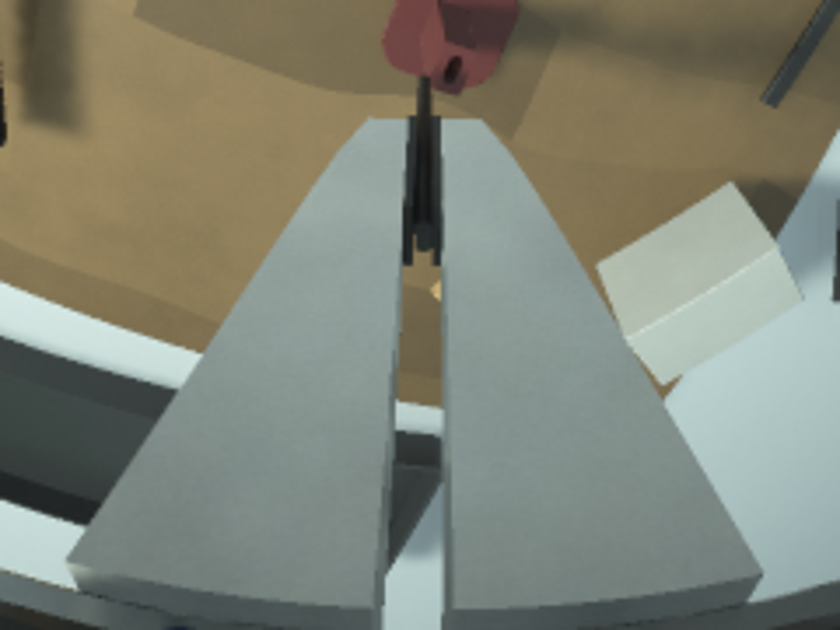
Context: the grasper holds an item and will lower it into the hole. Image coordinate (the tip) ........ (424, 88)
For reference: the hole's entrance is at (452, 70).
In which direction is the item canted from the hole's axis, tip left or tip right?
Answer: Right
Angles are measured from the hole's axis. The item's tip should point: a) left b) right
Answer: a
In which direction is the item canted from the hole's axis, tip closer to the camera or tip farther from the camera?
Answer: Closer
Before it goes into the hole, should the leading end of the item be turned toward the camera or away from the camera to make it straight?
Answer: away
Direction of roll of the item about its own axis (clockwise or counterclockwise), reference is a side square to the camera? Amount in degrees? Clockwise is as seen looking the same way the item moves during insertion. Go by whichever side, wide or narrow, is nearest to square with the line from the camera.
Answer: Unclear from this view: probably between 7° clockwise and 24° counterclockwise. I'd look again from closer, or from another side.
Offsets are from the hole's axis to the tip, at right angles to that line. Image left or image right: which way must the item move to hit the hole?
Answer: Image right
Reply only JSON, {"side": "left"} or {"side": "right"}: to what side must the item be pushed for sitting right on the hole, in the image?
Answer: {"side": "right"}
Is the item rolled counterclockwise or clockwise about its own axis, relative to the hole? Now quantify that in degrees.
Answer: Unclear from this view: somewhere between 5° counterclockwise and 36° counterclockwise. A closer look or another angle would help.
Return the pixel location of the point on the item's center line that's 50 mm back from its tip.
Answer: (423, 228)
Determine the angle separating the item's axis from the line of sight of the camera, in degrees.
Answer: 30°
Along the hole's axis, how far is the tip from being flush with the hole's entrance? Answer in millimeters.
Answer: 3 mm
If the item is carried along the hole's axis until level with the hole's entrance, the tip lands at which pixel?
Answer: (423, 81)
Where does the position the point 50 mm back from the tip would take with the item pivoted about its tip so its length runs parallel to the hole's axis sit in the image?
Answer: (441, 218)
